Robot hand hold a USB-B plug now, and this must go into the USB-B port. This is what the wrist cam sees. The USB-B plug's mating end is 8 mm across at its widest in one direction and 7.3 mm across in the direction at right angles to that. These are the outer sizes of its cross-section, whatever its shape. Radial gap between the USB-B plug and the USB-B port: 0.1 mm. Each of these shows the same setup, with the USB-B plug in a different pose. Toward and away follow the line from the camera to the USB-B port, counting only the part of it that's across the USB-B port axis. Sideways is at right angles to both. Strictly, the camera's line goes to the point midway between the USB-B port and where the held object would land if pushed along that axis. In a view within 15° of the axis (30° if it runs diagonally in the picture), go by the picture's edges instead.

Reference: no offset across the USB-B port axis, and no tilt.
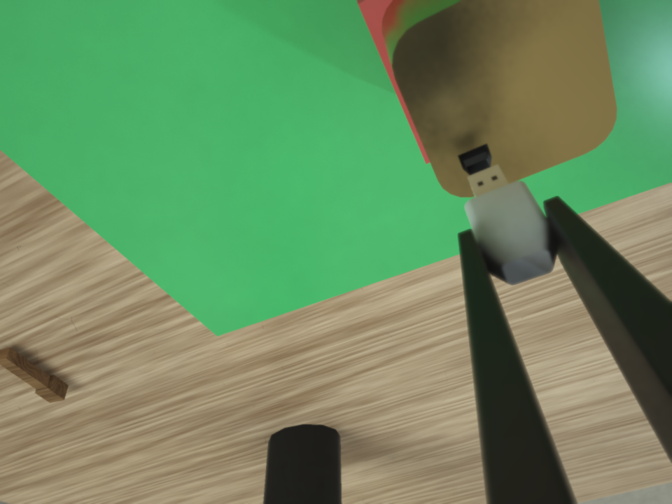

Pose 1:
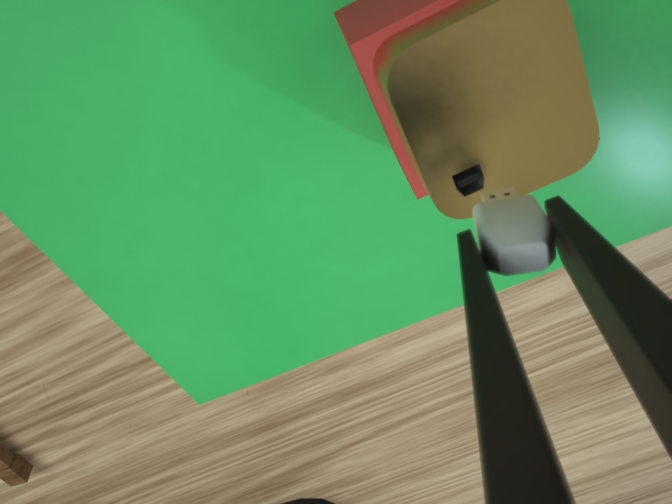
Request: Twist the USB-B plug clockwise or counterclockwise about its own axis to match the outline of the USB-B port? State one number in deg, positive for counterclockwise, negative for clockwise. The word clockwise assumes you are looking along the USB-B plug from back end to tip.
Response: +12
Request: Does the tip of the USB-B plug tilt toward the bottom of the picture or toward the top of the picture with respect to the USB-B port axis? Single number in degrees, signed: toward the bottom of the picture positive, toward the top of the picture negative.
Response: +2
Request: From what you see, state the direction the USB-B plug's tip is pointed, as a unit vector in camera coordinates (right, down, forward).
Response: [0.15, -0.41, 0.90]

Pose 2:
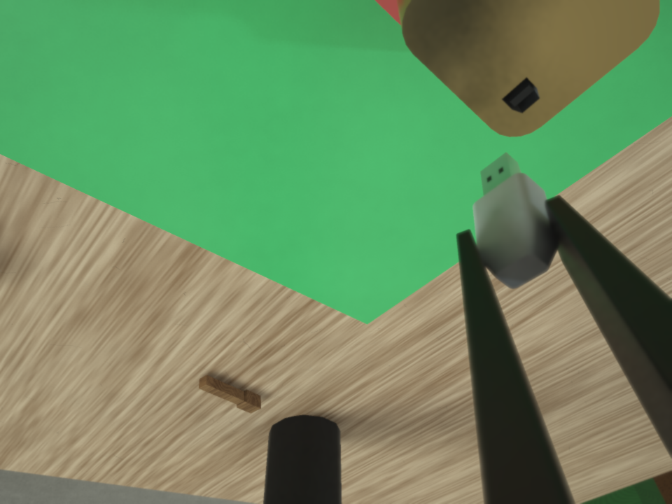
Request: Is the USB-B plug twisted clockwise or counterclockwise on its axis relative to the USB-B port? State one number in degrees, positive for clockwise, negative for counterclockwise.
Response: -1
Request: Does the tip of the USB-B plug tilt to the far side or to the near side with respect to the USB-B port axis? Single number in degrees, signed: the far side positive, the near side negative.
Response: -2
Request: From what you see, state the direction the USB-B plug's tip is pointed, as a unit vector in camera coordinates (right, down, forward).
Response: [0.12, -0.69, 0.71]

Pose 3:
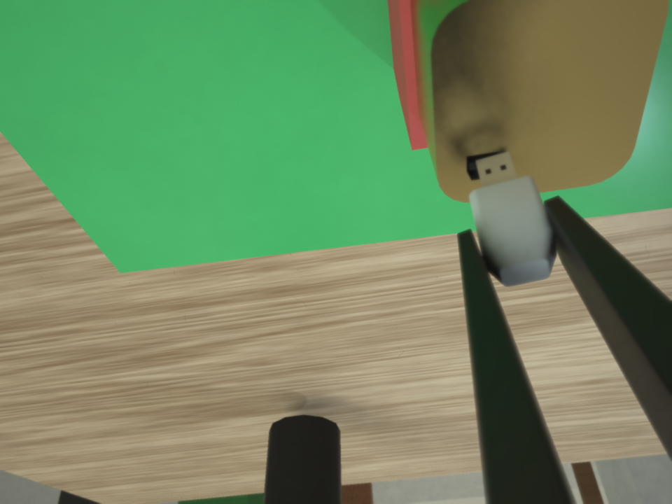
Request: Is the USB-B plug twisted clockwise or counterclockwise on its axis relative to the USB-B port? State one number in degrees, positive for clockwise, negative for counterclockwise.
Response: -12
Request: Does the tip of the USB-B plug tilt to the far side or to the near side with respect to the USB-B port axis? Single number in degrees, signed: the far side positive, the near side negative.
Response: -2
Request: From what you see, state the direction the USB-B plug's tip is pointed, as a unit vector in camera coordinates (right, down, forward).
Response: [0.04, -0.72, 0.69]

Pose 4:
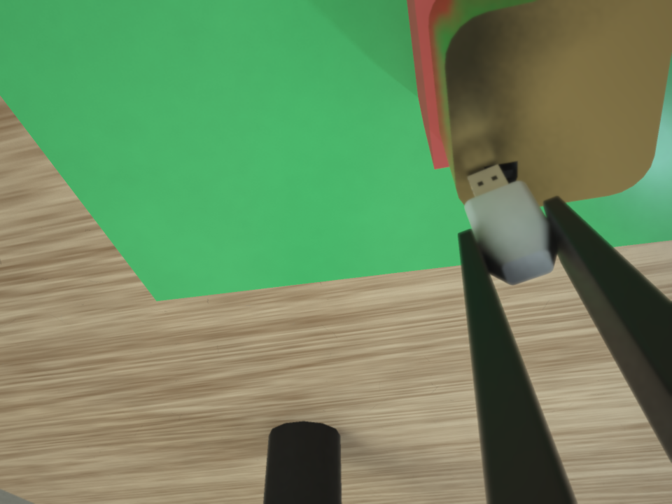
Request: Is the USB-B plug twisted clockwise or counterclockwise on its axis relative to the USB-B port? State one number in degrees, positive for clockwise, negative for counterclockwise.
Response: -14
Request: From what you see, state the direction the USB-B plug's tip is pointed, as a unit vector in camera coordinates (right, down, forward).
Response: [0.00, -0.60, 0.80]

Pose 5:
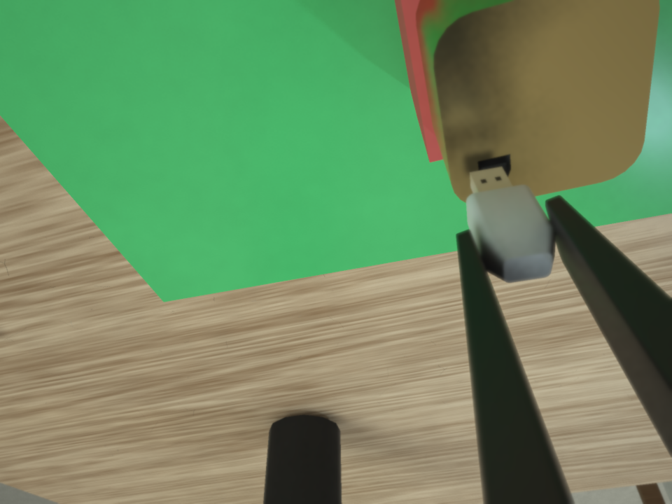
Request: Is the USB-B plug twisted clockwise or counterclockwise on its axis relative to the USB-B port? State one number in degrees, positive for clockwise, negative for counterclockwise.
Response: +4
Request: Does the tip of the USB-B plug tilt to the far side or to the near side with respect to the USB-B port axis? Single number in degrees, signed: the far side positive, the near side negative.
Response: +2
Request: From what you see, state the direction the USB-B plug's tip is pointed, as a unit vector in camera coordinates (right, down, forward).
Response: [0.00, -0.60, 0.80]

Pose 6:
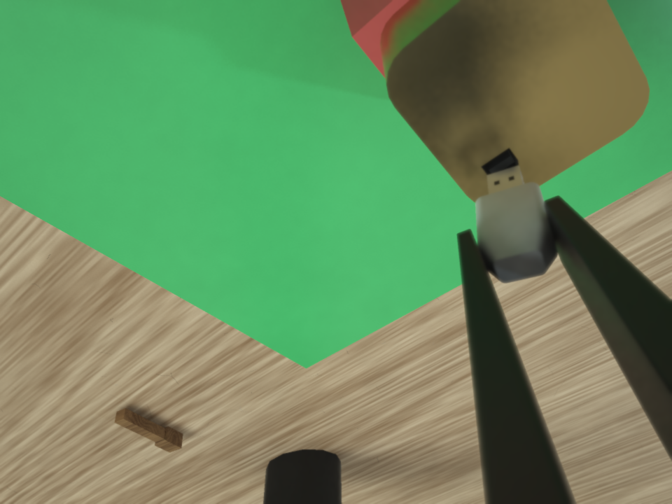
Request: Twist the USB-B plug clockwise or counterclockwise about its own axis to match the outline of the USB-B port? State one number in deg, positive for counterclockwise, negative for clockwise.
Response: +15
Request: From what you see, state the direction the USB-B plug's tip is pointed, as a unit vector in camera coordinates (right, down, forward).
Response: [0.19, -0.59, 0.79]

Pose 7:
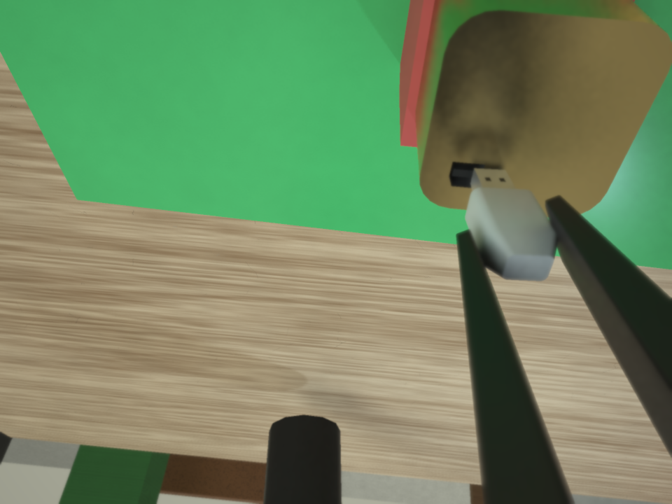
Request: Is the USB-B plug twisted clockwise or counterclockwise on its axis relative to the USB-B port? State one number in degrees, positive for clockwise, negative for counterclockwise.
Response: 0
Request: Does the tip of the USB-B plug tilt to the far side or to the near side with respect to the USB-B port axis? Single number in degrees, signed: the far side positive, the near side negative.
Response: +4
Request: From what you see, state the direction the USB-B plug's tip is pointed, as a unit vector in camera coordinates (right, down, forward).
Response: [0.00, -0.60, 0.80]
